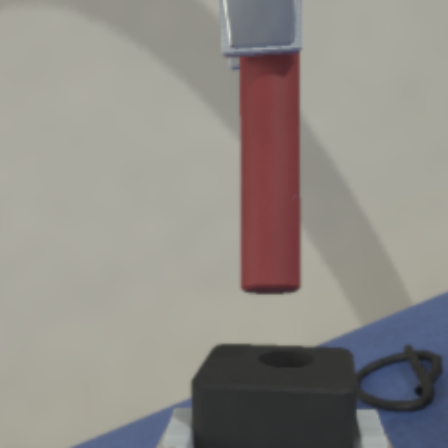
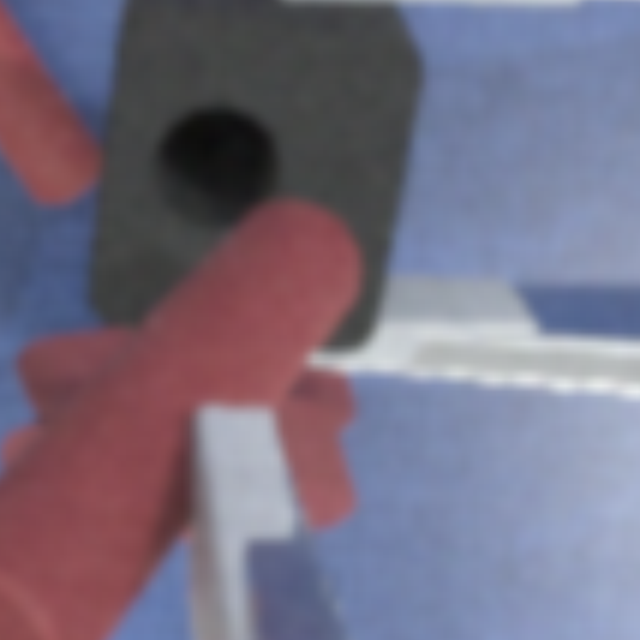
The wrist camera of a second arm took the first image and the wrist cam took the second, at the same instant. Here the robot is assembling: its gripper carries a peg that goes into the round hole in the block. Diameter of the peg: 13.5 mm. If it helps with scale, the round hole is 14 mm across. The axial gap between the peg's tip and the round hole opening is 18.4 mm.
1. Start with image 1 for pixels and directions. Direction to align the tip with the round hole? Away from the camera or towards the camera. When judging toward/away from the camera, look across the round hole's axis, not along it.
Away
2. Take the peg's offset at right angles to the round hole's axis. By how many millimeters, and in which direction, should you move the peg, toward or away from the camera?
7.8 mm away from the camera
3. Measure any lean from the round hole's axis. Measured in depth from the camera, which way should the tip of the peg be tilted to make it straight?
Away from the camera
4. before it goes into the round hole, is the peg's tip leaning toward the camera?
yes
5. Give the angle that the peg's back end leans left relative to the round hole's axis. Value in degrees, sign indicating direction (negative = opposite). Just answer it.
1
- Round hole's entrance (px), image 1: (286, 358)
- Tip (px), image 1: (270, 291)
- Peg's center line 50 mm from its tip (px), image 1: (269, 66)
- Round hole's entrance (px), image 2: (216, 167)
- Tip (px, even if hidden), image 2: (295, 263)
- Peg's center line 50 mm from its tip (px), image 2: (120, 472)
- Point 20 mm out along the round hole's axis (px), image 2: (219, 226)
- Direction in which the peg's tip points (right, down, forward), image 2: [0.41, -0.33, 0.85]
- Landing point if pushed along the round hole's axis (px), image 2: (286, 206)
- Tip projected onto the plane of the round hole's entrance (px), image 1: (269, 368)
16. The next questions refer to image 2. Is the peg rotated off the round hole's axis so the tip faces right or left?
Right
